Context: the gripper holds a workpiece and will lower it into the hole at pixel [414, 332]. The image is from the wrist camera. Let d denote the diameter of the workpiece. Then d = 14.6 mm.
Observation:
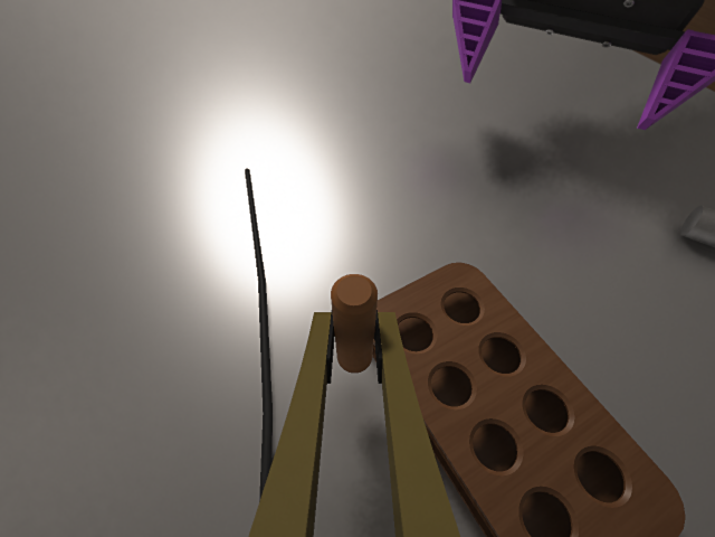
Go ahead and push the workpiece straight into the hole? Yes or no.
No. Move the workpiece 23.9 mm right and 19.4 mm away from the camera. Then guide it straight in.
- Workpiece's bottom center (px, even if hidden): (354, 357)
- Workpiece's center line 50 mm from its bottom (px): (354, 297)
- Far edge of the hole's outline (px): (416, 315)
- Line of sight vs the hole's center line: 26°
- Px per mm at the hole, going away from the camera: 2.0
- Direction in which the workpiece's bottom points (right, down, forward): [0.00, 0.57, 0.82]
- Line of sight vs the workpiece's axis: 21°
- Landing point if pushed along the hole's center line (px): (354, 364)
